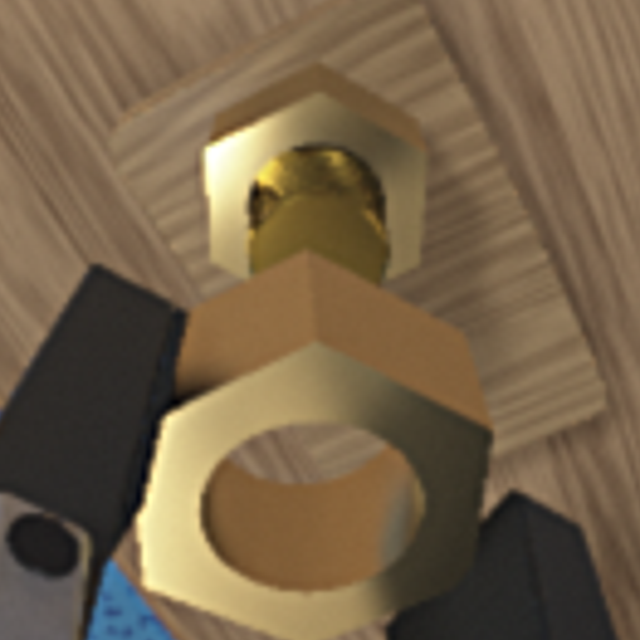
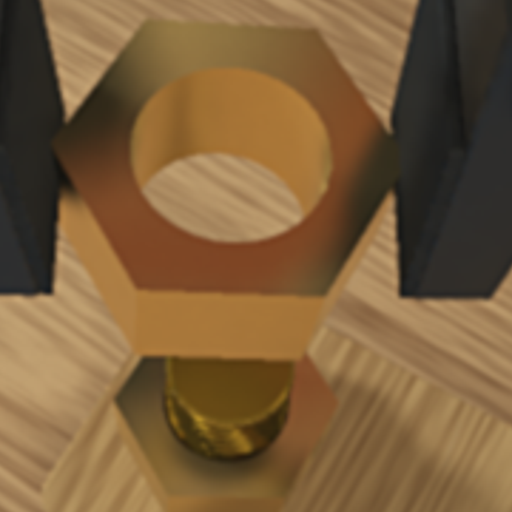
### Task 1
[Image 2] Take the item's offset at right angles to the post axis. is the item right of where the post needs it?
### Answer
no
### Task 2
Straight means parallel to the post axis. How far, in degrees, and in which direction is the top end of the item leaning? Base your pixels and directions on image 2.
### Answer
3° to the right
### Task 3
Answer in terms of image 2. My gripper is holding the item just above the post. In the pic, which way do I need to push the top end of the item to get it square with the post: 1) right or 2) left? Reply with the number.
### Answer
2
